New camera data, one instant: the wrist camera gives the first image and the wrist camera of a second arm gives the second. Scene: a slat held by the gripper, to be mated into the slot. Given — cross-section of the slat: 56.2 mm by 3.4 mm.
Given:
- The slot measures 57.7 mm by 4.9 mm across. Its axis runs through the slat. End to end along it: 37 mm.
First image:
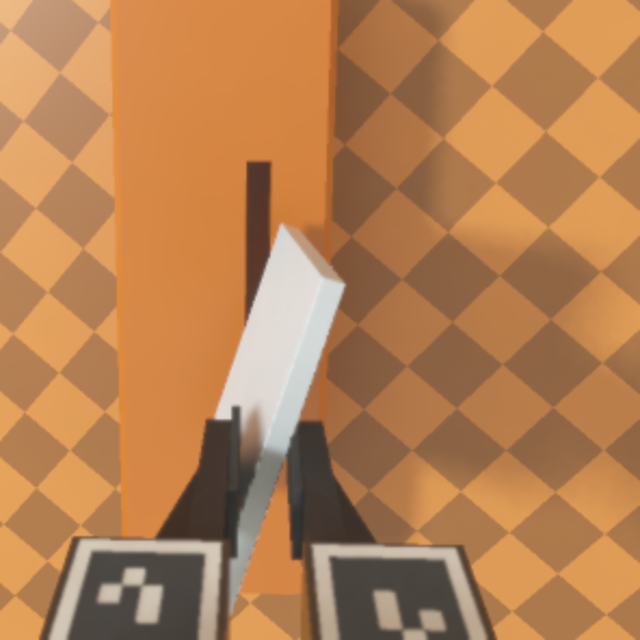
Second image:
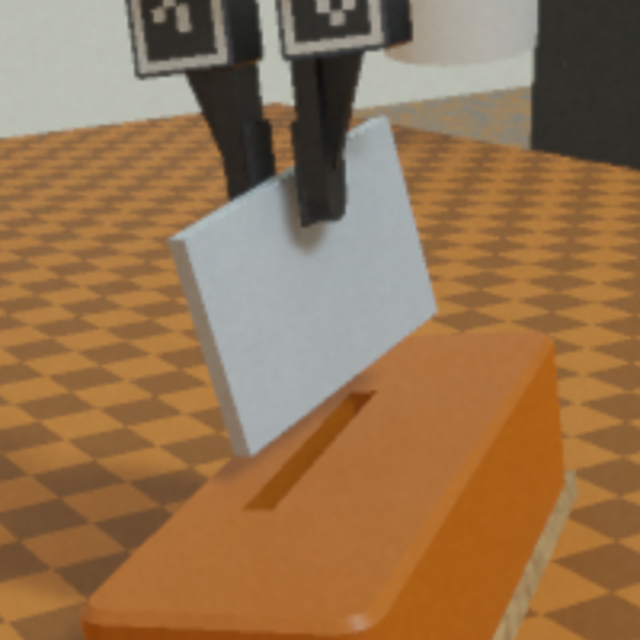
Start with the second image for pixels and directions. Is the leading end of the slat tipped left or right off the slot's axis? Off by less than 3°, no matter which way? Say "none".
Right
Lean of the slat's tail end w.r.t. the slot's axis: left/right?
Left
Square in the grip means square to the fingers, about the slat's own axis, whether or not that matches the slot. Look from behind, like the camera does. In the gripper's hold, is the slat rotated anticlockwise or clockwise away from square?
It's rotated clockwise by 18 degrees.
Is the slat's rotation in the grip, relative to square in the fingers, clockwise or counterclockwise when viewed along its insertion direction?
Clockwise
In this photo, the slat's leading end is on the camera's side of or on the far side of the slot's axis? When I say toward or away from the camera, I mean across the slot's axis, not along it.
Far side
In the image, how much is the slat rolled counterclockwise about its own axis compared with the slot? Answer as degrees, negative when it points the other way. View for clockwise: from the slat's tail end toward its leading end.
-19
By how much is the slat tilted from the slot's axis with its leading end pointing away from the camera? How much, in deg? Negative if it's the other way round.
4
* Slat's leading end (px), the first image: (241, 367)
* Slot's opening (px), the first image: (257, 303)
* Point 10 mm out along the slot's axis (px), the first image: (257, 326)
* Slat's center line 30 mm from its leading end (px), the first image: (260, 451)
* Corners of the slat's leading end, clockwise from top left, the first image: (281, 223), (298, 228), (201, 509), (184, 504)
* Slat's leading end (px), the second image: (342, 380)
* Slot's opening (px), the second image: (316, 445)
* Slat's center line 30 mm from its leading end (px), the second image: (295, 212)
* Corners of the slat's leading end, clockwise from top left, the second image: (235, 456), (421, 313), (437, 312), (251, 457)
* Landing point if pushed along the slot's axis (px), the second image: (348, 427)
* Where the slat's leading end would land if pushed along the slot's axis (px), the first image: (241, 345)
